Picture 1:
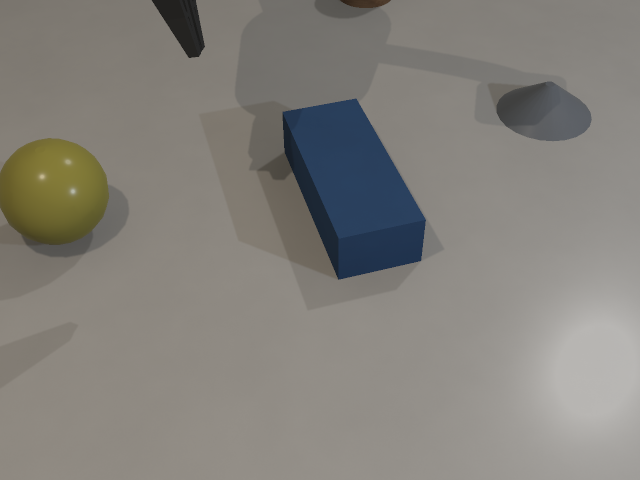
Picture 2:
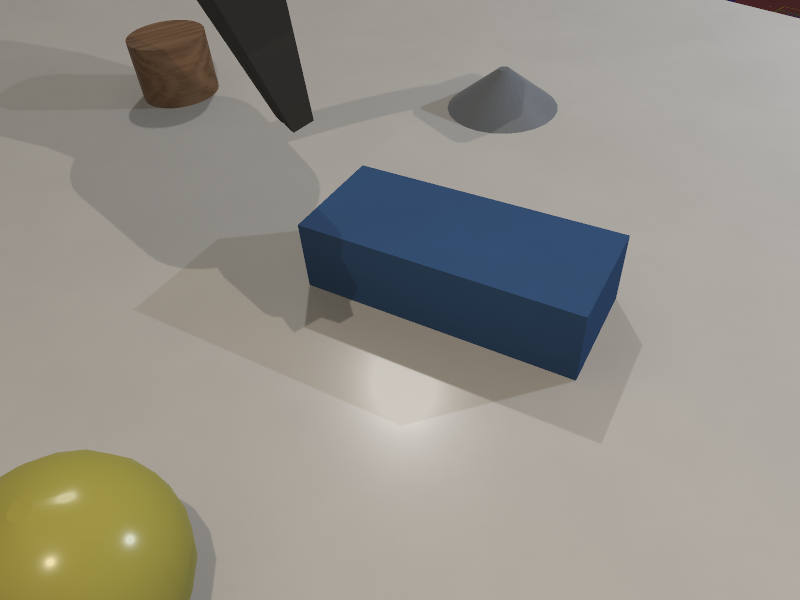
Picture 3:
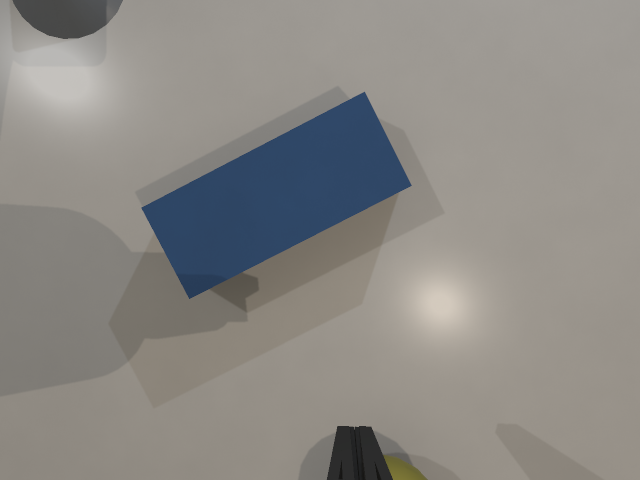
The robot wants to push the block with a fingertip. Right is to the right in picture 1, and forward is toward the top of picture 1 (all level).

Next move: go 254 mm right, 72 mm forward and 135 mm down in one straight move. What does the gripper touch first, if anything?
The table
